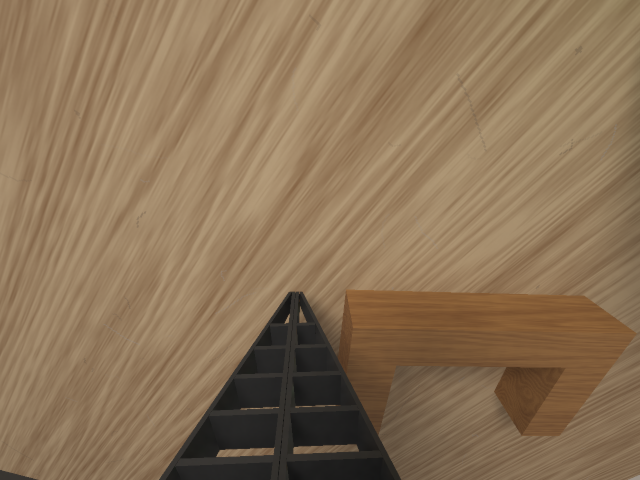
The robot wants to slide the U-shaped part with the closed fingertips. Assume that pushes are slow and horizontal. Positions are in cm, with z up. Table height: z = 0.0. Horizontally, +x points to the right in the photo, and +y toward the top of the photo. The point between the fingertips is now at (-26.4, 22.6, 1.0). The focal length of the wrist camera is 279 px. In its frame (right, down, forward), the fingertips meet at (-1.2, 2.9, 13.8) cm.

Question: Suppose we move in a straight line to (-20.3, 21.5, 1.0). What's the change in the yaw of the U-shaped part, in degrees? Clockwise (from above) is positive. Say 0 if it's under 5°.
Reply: 7

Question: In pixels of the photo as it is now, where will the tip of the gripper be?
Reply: (413, 313)

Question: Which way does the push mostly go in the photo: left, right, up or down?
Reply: right

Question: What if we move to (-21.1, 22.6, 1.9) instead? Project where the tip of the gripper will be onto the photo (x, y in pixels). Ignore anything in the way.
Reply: (406, 308)

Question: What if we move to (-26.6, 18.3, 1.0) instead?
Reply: (295, 360)

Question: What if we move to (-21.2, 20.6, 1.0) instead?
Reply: (393, 327)
